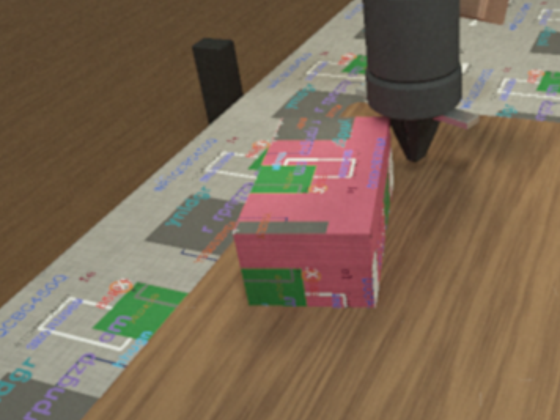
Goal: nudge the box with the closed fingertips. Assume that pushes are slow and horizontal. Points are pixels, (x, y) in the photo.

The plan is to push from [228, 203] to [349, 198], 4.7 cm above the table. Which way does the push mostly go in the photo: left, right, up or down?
right

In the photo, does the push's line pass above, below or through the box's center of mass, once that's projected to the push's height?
Below it

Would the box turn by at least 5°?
Yes.
